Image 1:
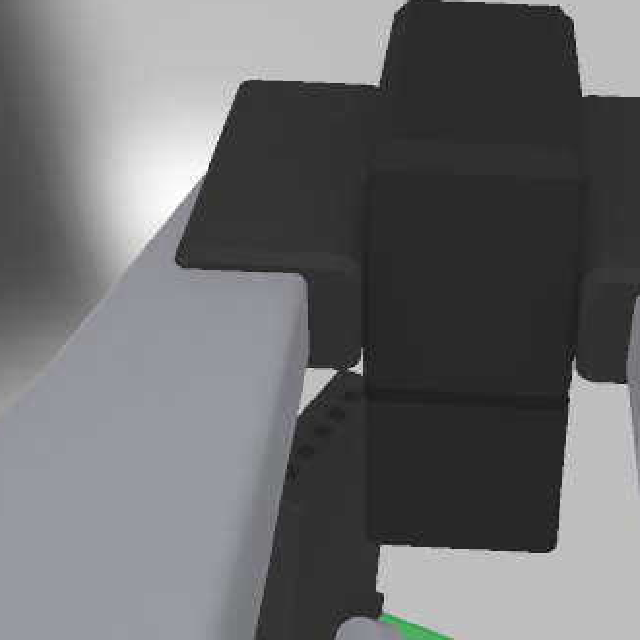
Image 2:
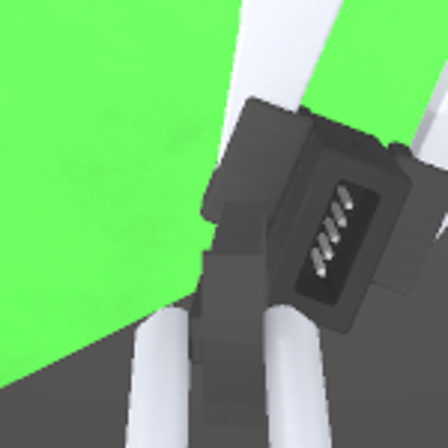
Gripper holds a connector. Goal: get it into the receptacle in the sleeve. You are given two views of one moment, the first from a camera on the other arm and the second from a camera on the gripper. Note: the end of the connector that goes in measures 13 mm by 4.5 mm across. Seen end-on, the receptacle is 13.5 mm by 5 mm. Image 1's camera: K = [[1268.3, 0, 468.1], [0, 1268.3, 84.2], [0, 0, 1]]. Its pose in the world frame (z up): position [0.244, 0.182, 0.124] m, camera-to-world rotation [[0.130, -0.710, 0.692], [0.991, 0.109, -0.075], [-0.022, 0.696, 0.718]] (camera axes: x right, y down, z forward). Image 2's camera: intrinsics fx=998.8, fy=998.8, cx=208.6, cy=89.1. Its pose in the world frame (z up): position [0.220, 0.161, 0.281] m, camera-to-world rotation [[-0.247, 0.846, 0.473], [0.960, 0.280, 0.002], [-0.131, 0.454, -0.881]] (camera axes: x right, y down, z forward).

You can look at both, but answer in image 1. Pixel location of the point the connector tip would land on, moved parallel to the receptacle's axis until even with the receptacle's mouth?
x=321, y=377

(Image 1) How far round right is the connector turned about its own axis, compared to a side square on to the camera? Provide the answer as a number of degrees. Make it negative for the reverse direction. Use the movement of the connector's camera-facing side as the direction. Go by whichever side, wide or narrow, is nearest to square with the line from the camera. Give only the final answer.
-27

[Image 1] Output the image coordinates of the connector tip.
x=322, y=431

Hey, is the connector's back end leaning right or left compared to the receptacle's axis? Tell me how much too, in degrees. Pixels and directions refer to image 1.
left, 4°

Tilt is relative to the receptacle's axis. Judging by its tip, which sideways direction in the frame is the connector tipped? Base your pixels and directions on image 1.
Right

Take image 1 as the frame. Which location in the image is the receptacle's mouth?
x=464, y=432

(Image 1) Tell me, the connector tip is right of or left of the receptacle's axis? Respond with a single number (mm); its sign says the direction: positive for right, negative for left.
-9

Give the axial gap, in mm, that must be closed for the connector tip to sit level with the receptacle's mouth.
4 mm

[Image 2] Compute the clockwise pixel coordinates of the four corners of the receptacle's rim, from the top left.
x=339, y=177, x=383, y=194, x=335, y=307, x=291, y=291

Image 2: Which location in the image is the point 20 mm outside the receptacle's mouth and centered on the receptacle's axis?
x=363, y=311

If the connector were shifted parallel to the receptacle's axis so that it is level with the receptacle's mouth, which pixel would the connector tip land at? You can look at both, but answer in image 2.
x=243, y=250

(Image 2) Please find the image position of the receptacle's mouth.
x=337, y=243

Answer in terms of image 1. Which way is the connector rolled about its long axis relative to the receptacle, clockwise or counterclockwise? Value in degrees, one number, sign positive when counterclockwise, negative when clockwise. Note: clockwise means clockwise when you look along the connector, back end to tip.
22

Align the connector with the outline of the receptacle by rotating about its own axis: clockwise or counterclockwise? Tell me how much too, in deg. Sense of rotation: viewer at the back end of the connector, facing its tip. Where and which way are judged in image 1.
clockwise, 22°

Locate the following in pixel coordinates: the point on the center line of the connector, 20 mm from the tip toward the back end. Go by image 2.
x=234, y=333

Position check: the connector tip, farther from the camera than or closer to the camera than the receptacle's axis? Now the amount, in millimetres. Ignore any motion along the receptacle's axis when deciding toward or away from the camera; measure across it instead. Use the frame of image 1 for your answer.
farther, 5 mm

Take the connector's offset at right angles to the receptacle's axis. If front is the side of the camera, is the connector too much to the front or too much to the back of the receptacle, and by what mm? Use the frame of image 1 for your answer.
Too much to the back, 5 mm.

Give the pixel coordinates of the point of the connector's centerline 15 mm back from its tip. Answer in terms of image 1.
x=310, y=600

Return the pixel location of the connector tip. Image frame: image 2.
x=244, y=263

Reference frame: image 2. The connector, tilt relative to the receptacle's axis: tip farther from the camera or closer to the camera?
farther

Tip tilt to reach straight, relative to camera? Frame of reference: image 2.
2° toward the camera.

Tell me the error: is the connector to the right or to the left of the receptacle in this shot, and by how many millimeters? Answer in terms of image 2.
To the left, 10 millimeters

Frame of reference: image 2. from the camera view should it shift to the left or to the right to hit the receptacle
to the right
